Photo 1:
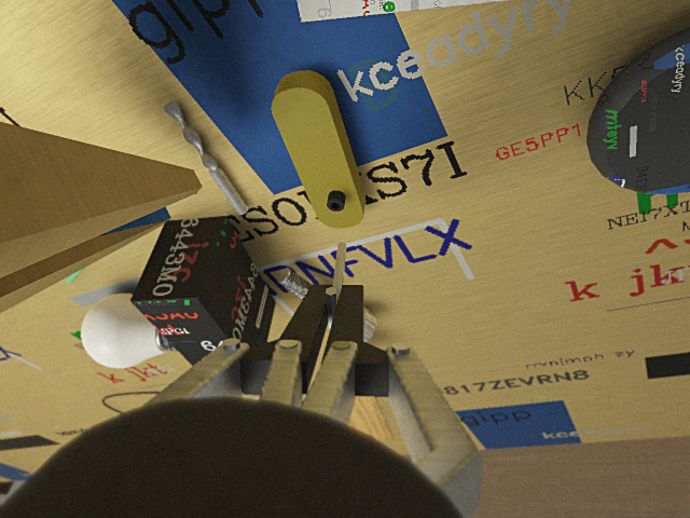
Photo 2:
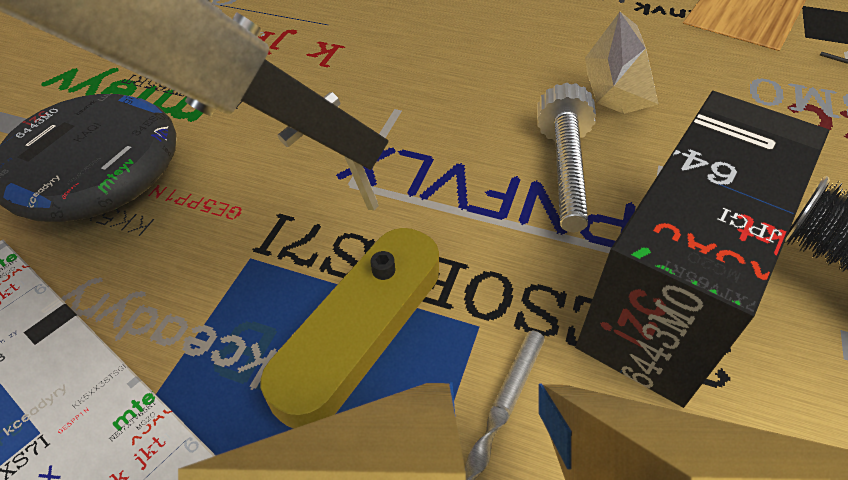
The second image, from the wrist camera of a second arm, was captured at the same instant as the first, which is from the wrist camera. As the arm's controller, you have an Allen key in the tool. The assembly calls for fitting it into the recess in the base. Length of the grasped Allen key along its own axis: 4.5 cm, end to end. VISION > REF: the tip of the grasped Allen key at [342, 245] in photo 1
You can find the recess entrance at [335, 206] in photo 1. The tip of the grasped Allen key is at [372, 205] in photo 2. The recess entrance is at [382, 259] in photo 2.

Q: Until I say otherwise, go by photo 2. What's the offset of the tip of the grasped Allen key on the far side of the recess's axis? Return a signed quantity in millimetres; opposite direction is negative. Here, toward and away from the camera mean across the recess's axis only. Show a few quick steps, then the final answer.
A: Photo 2: tip at [372, 205], recess at [382, 259]
Photo 1: tip at [342, 245], recess at [335, 206]
Let g be the gap along the axis, d the offset away from photo 2's camera, and s the offset to the right in photo 2
s ≈ -0.9 mm
In photo 2 it looks 16.7 mm out along the axis: 0.61 g + 0.79 d = 16.7
In photo 1 it looks 5.3 mm across the axis (right is positive): 0.89 d - 0.45 s = 5.3
Solving: g = 20.3 mm, d = 5.5 mm
=> 5.5

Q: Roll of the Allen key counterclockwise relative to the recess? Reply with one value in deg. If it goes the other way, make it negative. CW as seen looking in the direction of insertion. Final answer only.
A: -12

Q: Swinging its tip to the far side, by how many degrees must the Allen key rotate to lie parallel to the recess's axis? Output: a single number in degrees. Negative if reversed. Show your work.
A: Tip at [372, 205]
30 mm back along its center line: [344, 139]
If it were straight, that would be at [363, 129]
The difference has a component of 5.9 px to the near side
At about 2.44 px/mm, that's 5.9 / 2.44 = 2.4 mm
Its rear end leans asin(2.4 / 30) = 5° that way, so its tip points to the far side
=> -5

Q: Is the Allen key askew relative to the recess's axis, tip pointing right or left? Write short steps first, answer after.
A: Tip at [372, 205]
30 mm back along its center line: [344, 139]
If it were straight, that would be at [363, 129]
The difference has a component of 19.7 px left
At about 3.77 px/mm, that's 19.7 / 3.77 = 5.2 mm
Its rear end leans asin(5.2 / 30) = 10° that way, so its tip points right
=> right
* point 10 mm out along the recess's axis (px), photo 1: [332, 222]
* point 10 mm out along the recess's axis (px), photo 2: [380, 240]
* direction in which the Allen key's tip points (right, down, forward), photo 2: [0.18, 0.55, 0.81]
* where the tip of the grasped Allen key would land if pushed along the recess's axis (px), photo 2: [378, 247]
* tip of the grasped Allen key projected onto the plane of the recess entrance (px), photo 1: [346, 210]

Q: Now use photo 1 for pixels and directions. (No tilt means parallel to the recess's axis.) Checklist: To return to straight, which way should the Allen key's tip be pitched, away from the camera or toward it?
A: The tip should be pitched 11° toward the camera.

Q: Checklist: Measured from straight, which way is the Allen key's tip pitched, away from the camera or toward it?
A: The tip is pitched 11° away from the camera.
